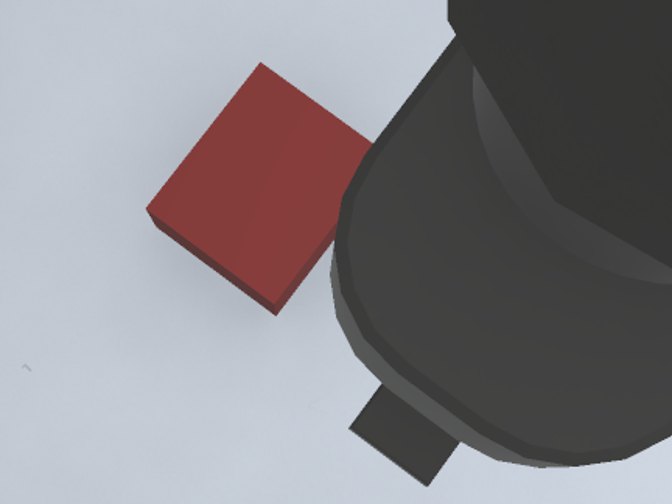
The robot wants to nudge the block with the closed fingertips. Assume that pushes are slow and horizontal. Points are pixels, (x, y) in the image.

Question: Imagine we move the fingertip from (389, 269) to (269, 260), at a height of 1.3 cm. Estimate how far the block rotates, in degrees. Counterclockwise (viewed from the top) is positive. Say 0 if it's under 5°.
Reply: -17
